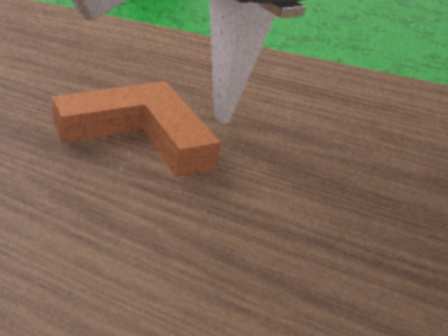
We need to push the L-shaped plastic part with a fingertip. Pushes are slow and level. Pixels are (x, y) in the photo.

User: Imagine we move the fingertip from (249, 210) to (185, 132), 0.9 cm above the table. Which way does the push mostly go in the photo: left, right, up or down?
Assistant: up

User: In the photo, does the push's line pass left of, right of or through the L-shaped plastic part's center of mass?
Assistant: Right of it

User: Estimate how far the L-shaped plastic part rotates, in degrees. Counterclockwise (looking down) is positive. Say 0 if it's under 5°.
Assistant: 15
